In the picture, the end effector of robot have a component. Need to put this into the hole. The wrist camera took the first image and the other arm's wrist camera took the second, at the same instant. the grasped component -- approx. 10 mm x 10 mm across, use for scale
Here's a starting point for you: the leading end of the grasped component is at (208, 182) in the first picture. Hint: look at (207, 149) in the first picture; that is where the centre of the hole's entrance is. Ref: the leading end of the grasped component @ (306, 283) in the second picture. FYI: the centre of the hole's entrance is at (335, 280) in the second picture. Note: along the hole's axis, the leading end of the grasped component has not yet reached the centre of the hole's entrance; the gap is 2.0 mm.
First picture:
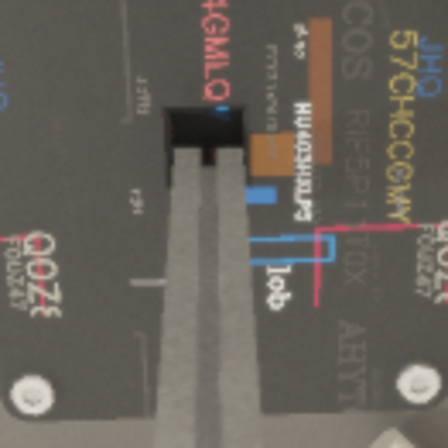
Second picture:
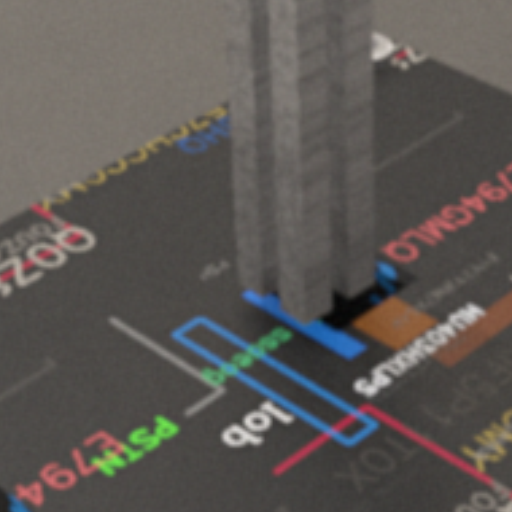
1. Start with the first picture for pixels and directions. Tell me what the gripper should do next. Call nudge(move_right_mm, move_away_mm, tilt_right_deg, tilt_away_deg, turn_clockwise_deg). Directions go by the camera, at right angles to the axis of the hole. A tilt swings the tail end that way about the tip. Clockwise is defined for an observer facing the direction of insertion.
nudge(-0.1, -4.3, 0, 0, -2)
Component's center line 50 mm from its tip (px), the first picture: (208, 311)
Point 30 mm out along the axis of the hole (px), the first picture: (207, 215)
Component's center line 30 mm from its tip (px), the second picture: (299, 32)
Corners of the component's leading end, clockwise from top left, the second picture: (238, 283), (307, 243), (374, 282), (305, 325)
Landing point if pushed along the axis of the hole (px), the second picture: (306, 298)
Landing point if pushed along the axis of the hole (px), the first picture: (208, 178)

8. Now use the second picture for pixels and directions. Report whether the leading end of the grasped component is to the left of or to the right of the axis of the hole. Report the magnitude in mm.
Left, 3.1 mm

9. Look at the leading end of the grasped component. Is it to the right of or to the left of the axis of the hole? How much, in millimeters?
Left, 3.1 mm

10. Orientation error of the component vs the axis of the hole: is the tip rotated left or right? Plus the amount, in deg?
0.0 deg
